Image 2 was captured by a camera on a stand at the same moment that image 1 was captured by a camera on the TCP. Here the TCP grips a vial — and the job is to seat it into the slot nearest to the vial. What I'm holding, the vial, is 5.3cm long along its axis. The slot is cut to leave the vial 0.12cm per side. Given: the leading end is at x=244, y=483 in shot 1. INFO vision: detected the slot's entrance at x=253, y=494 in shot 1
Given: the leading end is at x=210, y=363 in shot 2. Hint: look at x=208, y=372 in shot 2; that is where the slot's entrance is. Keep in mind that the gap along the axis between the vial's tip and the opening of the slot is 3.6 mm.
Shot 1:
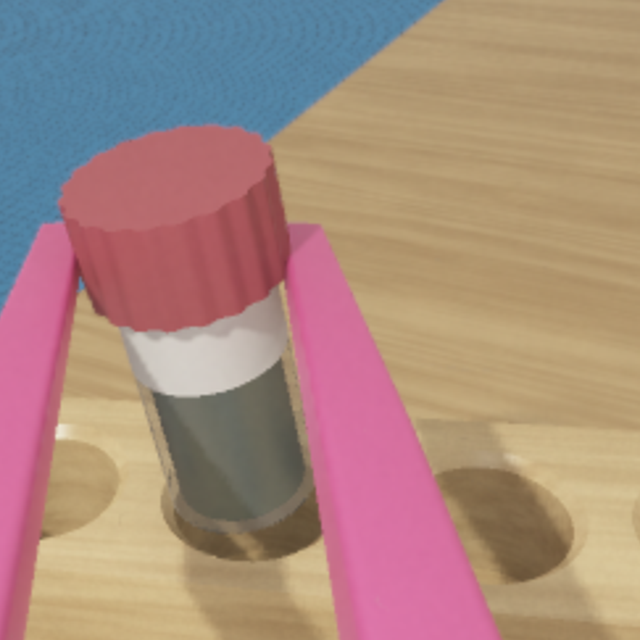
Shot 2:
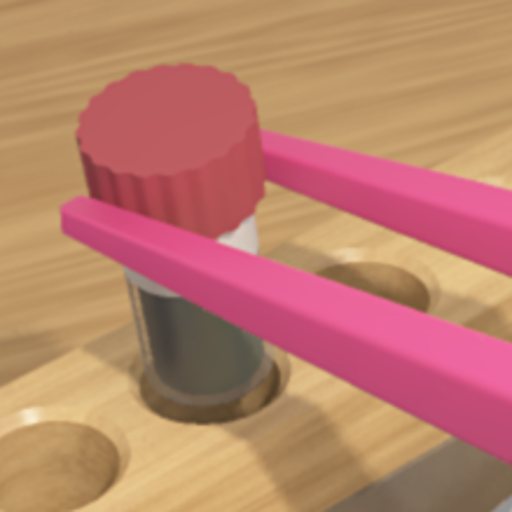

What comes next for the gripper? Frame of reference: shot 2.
Swing the vial's top 4° to the right and 6° away from the viewer, pivoting on its leading end. Shift the vial 2.0 mm away from the viewer. Then guide it straight in.
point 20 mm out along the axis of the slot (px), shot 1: x=244, y=388
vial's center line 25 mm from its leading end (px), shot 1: x=210, y=351
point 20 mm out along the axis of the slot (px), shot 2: x=200, y=279
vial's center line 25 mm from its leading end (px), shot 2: x=190, y=255
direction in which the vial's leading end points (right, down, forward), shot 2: [0.19, 0.69, 0.70]
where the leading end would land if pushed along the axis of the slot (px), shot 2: x=211, y=379
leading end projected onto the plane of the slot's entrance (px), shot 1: x=245, y=501
